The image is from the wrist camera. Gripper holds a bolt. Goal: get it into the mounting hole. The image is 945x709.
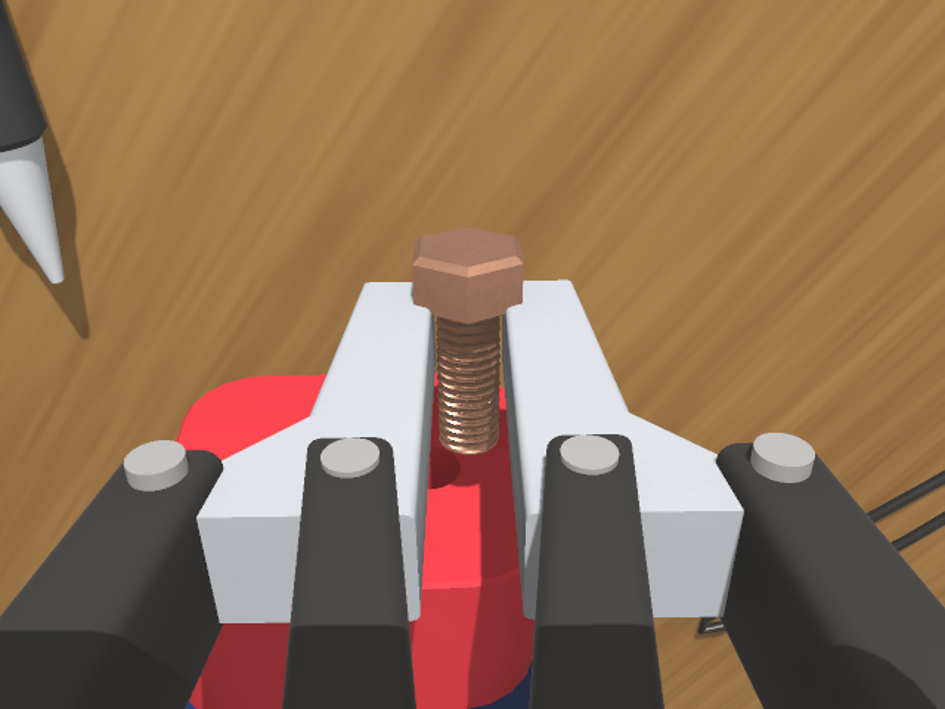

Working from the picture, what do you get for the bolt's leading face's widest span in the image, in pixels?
58
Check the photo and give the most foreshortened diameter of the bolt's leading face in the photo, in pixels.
33
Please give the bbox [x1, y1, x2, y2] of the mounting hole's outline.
[395, 446, 460, 489]
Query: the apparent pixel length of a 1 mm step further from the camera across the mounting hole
4.7
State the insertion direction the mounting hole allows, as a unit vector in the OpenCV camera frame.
[-0.05, 0.84, 0.54]
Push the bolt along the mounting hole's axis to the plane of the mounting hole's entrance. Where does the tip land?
[466, 489]
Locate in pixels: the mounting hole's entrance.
[428, 467]
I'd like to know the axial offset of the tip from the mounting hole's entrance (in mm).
9.0
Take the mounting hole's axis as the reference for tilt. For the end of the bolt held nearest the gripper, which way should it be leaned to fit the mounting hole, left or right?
right
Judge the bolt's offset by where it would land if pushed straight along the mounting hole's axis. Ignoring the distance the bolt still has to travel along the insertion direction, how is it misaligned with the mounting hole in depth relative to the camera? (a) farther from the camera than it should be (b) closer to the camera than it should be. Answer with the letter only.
b
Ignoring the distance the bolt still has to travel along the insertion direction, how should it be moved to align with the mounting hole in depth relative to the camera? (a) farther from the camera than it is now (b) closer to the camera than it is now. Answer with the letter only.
a
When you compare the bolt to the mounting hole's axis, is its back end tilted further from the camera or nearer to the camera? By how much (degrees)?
4° further
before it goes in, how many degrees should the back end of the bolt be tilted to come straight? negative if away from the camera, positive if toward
+4°
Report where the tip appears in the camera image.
[469, 438]
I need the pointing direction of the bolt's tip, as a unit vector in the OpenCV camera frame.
[0.00, 0.88, 0.48]
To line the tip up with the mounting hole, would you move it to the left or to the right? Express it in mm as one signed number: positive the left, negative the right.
5.4
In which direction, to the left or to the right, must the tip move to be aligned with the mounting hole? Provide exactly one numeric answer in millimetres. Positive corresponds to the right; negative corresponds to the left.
-5.4
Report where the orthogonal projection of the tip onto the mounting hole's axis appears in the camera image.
[429, 416]
